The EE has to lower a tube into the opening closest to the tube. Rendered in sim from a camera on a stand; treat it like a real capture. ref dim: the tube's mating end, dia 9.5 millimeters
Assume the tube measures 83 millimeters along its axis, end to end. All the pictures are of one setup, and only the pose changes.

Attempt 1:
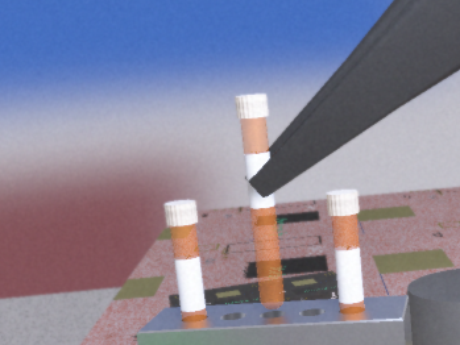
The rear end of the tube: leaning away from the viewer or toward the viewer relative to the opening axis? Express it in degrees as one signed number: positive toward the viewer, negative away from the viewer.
0

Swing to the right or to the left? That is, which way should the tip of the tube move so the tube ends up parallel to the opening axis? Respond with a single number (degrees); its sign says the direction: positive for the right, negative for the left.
0

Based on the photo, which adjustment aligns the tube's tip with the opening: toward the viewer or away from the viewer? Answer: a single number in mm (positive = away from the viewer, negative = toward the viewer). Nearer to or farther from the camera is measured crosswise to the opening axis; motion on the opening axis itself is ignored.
-4.0

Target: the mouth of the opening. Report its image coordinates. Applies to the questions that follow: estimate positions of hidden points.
(272, 314)

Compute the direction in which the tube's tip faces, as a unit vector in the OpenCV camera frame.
[0.08, 0.97, 0.22]

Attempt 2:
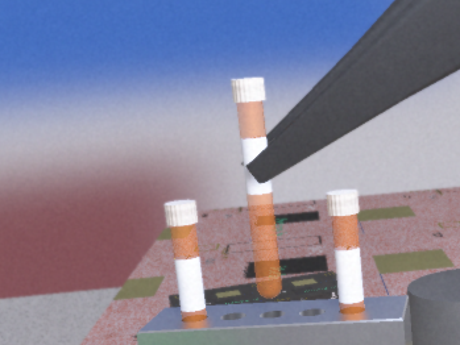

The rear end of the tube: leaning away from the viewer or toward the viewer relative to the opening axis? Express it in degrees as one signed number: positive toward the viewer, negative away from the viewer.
0

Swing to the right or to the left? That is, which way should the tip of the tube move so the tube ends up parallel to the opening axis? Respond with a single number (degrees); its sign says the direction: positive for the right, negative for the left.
0

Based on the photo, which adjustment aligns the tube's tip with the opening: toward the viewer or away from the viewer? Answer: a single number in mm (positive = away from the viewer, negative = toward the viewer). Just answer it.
2.6

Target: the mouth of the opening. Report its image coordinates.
(272, 314)

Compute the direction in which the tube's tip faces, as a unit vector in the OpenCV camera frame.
[0.08, 0.97, 0.22]

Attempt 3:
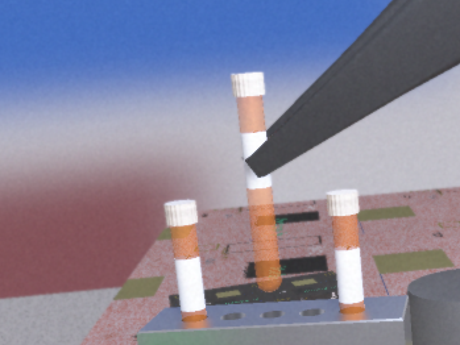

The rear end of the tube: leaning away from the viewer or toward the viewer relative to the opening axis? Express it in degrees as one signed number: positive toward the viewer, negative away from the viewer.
0

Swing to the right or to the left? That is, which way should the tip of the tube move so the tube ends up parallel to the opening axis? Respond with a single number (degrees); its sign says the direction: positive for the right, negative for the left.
0

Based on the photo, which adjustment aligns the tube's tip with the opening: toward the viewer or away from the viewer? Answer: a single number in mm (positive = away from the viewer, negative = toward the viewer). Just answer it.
0.0

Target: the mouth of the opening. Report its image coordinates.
(272, 314)

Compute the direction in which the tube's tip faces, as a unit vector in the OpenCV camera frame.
[0.08, 0.97, 0.22]

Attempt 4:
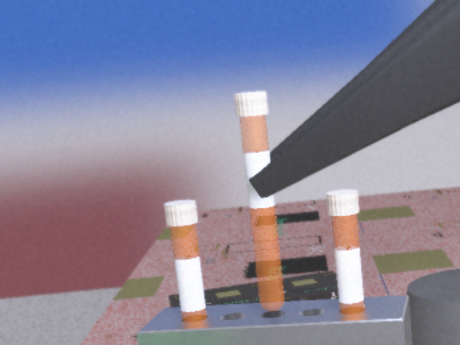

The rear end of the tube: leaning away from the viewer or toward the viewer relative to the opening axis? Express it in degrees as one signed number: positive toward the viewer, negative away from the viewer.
0

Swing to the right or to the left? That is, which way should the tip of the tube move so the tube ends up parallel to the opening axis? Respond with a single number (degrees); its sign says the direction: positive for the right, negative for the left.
0

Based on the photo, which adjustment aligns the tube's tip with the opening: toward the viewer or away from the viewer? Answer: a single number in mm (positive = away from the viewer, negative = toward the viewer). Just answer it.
3.6

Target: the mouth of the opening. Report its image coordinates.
(272, 314)

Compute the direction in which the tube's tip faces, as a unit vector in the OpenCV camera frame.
[0.08, 0.97, 0.22]

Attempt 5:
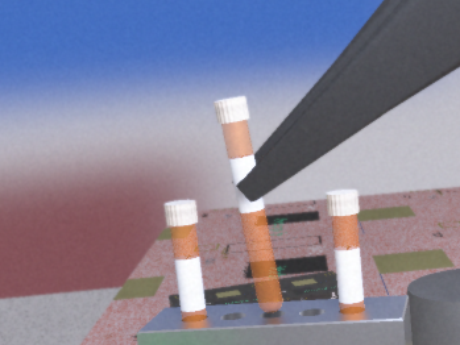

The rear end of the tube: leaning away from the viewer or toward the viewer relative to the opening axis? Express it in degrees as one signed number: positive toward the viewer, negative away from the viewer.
0

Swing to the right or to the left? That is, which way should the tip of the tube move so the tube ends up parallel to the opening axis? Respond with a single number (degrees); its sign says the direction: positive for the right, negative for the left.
-5

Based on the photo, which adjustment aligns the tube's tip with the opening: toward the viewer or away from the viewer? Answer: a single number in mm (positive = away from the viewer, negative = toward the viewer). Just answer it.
-0.1

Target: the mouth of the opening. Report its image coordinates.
(272, 314)

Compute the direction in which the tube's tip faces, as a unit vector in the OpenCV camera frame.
[0.16, 0.96, 0.23]

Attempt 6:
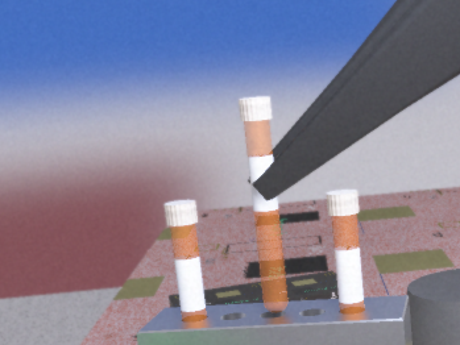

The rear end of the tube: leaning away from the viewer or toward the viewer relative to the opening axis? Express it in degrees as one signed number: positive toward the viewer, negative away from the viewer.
0

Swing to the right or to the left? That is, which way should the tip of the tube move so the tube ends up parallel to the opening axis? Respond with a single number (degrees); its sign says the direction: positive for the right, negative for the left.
0

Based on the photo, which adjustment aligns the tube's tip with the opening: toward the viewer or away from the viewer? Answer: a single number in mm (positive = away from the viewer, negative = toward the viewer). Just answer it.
-1.7

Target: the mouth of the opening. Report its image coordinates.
(272, 314)

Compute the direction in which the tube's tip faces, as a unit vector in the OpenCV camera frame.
[0.08, 0.97, 0.22]

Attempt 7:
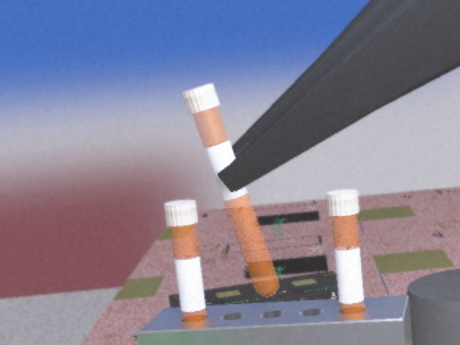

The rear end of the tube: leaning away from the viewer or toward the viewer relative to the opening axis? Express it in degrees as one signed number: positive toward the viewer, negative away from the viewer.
0

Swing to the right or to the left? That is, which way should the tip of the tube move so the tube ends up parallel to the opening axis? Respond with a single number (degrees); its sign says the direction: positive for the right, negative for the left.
-13

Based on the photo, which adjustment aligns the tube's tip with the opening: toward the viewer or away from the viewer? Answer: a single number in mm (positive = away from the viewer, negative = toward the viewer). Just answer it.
-0.1

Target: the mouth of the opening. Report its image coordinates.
(272, 314)

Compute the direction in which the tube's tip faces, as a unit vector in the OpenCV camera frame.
[0.30, 0.92, 0.24]
